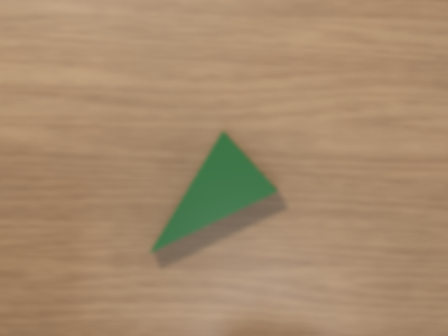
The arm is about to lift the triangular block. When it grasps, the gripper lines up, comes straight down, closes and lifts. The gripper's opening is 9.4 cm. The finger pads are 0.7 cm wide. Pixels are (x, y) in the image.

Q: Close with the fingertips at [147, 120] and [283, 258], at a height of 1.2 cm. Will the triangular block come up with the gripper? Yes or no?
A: Yes
